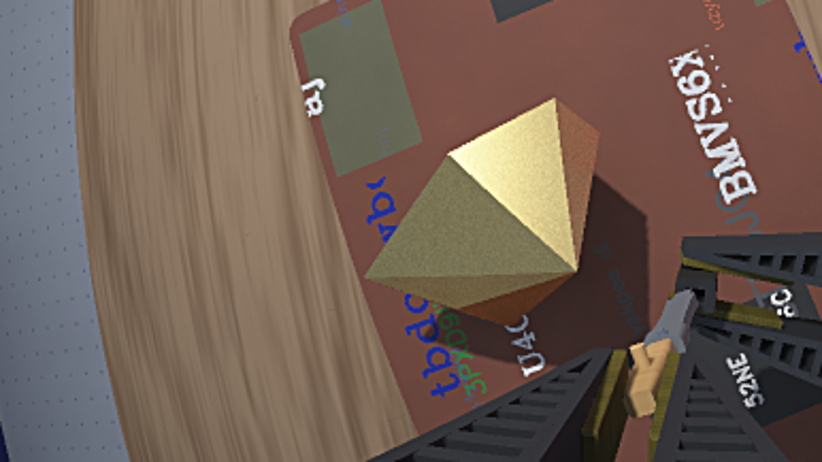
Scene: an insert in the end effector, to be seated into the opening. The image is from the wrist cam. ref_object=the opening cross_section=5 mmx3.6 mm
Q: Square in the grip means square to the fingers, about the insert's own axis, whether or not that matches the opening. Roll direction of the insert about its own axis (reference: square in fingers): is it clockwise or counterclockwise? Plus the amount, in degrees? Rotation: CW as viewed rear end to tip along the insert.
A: Unclear from this view: probably between 13° counterclockwise and 45° counterclockwise. I'd look again from closer, or from another side.
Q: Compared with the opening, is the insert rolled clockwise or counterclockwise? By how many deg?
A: Unclear from this view: somewhere between 1° counterclockwise and 33° counterclockwise. A closer look or another angle would help.
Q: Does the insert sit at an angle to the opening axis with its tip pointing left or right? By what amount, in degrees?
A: 1° right
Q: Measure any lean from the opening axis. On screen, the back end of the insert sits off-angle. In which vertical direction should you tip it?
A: Down
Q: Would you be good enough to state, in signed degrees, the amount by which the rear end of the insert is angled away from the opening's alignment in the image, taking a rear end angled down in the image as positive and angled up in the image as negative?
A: -2°
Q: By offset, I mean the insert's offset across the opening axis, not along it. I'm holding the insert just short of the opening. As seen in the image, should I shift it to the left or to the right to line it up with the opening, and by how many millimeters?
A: To the right, 2 mm
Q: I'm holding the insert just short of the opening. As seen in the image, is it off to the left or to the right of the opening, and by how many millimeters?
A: To the left, 2 mm
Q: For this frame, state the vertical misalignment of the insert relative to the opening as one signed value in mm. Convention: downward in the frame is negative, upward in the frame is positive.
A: +1 mm
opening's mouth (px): (695, 295)
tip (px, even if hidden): (685, 295)
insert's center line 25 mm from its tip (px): (676, 318)
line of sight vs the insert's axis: 13°
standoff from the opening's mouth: 6 mm
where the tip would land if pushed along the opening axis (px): (687, 290)
